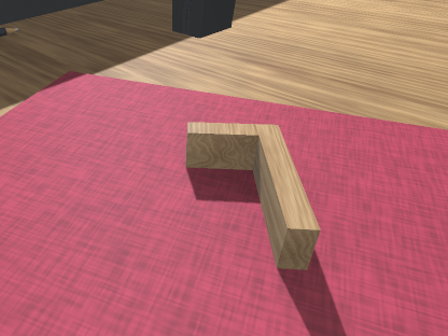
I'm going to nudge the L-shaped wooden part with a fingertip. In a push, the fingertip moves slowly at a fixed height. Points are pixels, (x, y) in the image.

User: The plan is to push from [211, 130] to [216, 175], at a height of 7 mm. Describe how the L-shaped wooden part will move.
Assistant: It slides, and turns counterclockwise by about 30° (seen from above).
